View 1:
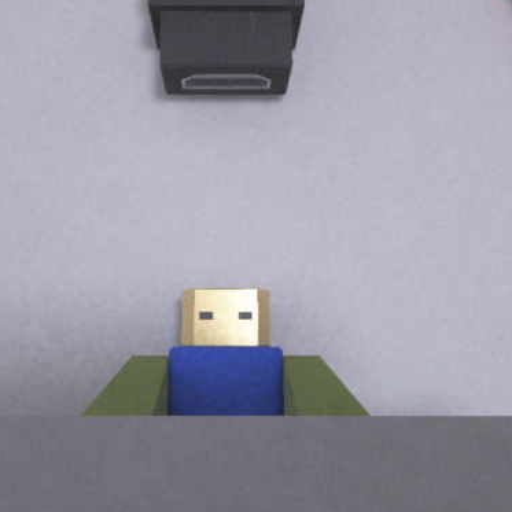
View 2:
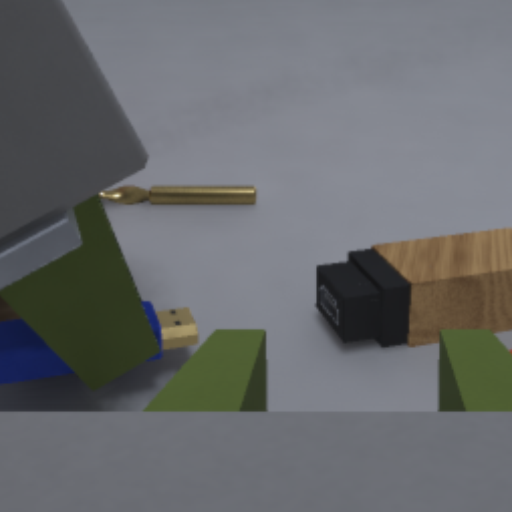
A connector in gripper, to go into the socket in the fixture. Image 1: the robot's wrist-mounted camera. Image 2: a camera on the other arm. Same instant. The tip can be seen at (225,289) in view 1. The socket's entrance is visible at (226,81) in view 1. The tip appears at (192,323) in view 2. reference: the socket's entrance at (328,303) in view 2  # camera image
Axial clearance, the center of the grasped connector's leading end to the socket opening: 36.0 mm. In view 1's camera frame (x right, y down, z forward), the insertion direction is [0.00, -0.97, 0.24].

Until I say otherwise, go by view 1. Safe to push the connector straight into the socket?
Yes. It's lined up and straight, so push it straight in.
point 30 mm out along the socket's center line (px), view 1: (225,252)
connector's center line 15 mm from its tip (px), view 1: (225,386)
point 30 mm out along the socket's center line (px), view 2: (216,319)
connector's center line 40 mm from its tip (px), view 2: (23,348)
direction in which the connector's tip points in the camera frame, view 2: [0.93, -0.07, 0.35]
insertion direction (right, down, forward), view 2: [0.93, -0.07, 0.35]
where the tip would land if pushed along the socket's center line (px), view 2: (328,303)
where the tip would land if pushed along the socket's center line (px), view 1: (226,81)
